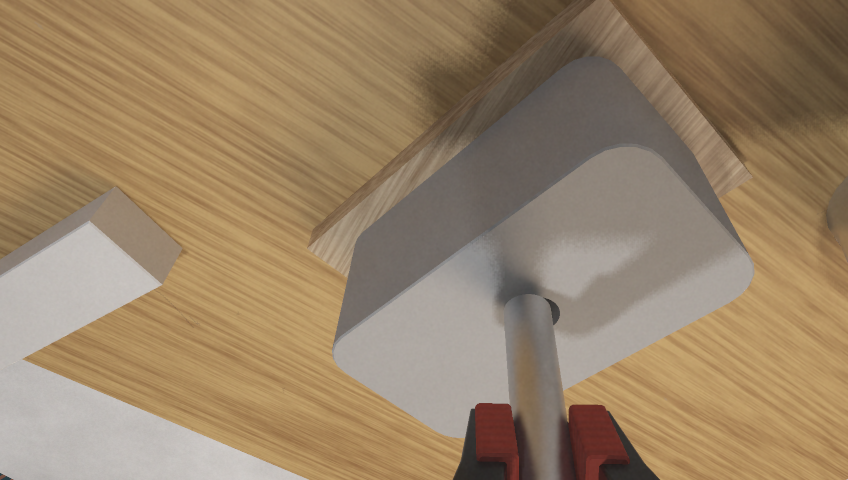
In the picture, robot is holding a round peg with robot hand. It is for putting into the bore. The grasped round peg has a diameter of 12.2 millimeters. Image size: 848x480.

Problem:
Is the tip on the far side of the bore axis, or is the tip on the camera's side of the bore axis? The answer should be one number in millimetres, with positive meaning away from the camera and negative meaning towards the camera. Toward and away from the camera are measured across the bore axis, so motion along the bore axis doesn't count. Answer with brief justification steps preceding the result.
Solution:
Tip at (526,309), bore at (535,314)
Gap along the axis ≈ 3.5 mm
Pushed straight in, it lands at (525,300)
Its miss has a component of 15.4 px towards the camera
Scale that way ≈ 2.68 px/mm
Offset = 15.4 / 2.68 = 5.7 mm
Final answer: -5.7
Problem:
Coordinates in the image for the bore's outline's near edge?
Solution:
(533,297)
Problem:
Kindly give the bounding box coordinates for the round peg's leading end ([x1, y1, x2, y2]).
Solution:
[506, 294, 547, 324]
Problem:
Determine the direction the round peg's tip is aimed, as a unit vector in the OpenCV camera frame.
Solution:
[0.05, -0.61, 0.79]
